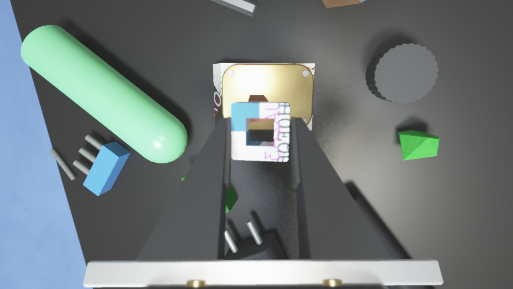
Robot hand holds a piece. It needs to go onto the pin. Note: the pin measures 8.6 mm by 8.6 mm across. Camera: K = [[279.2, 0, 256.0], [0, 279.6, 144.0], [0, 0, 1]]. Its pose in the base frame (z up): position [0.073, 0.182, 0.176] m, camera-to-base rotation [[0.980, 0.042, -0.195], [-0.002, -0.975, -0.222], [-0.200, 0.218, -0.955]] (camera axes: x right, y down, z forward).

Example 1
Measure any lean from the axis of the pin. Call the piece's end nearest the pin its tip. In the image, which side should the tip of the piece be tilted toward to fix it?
Left

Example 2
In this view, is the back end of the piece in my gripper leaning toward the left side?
Yes

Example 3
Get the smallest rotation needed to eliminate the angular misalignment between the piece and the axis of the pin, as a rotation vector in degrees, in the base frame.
[2, 8, 0]

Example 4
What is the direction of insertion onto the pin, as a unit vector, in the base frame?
[-0.21, 0.00, -0.98]

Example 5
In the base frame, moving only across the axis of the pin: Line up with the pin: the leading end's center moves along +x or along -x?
-x

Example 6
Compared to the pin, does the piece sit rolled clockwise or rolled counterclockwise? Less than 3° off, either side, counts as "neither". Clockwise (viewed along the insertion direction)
neither

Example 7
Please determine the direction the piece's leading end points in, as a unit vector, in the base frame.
[-0.07, -0.04, -1.00]

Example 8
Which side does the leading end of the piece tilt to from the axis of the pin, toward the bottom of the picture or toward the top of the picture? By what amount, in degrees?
Down, 2.2°

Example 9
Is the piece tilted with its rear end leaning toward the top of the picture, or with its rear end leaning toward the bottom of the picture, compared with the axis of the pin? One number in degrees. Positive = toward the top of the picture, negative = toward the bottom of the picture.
2.2

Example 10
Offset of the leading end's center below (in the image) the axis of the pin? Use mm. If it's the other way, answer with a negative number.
5.4

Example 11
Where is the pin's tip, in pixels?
[258, 111]

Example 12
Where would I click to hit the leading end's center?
[262, 128]

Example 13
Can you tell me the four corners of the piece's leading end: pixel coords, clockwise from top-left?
[236, 101], [290, 102], [288, 155], [237, 153]

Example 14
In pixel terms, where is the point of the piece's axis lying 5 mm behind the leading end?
[261, 130]

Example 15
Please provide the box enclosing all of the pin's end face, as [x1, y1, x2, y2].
[247, 101, 268, 121]

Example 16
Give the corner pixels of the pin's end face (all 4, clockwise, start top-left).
[247, 101], [268, 101], [268, 121], [248, 121]

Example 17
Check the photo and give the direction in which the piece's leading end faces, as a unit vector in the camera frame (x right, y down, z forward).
[0.13, -0.18, 0.97]

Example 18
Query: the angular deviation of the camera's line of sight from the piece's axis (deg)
9.7°

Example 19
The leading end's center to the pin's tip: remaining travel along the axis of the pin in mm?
Can't tell exactly from nearly end-on: about 5 to 17 mm. A side view would settle it.

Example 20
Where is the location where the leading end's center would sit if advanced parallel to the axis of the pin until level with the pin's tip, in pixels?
[262, 124]

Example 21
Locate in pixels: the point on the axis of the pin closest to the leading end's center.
[258, 114]

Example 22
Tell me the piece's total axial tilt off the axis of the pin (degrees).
8.5°
